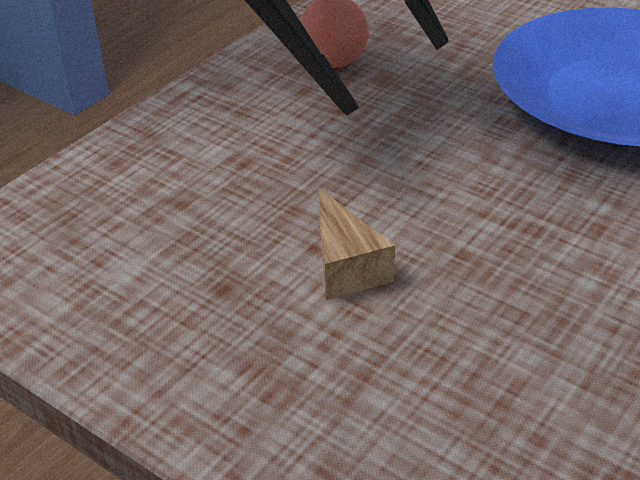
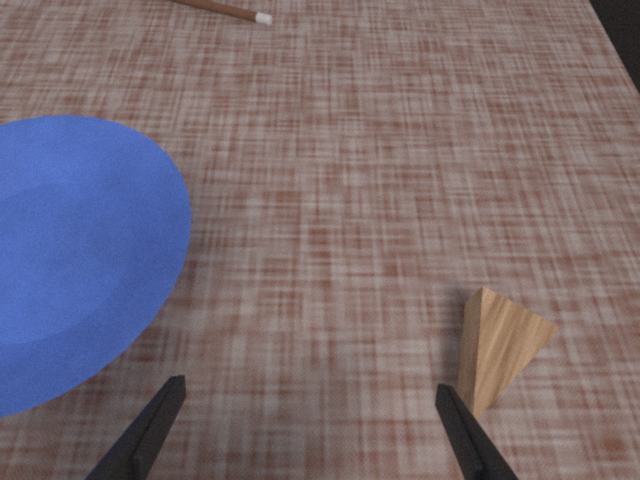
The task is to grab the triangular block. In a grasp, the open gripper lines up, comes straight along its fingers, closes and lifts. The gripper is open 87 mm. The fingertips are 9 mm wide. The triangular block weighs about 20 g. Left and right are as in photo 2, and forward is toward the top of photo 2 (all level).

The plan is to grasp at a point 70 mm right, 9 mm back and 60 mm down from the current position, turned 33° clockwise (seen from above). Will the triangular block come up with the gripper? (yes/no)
yes
